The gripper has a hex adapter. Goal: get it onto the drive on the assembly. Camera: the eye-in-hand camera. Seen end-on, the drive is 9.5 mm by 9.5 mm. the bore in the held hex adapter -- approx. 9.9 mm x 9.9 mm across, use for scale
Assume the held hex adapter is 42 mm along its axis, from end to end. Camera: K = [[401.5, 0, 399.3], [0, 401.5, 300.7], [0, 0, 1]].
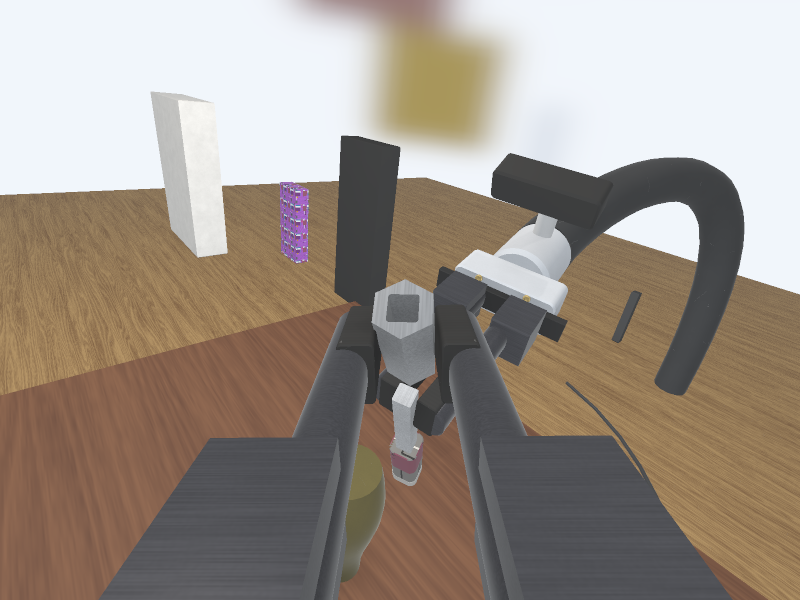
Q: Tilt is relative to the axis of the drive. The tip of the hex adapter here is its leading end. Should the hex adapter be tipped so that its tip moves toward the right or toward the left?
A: Its tip should move toward the left.
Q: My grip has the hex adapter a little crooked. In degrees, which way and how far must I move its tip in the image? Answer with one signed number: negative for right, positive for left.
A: 4°
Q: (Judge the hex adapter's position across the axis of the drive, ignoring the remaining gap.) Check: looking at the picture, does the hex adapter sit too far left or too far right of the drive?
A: Too far right
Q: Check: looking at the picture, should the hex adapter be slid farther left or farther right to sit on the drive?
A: Farther left
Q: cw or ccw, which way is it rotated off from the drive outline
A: ccw
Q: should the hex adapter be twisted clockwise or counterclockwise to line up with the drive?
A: clockwise
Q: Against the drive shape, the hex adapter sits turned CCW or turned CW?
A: CCW
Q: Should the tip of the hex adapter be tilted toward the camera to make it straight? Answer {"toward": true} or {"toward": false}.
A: {"toward": true}
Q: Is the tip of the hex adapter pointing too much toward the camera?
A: No
